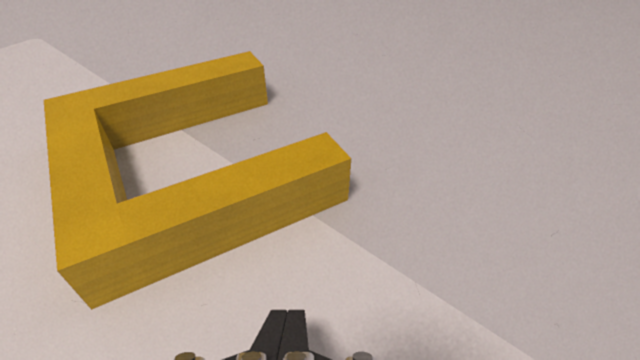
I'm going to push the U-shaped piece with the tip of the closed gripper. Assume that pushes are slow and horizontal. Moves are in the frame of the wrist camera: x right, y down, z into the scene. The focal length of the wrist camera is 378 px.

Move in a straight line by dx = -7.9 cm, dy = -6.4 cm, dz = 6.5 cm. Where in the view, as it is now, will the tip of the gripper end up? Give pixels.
(140, 153)

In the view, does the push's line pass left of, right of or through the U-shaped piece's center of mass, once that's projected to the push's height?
Left of it

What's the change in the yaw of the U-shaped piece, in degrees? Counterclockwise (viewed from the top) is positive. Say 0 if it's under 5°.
-11

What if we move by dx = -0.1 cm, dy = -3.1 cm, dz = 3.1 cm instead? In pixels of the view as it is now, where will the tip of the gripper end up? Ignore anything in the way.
(290, 228)

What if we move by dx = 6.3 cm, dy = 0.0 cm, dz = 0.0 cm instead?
(479, 332)
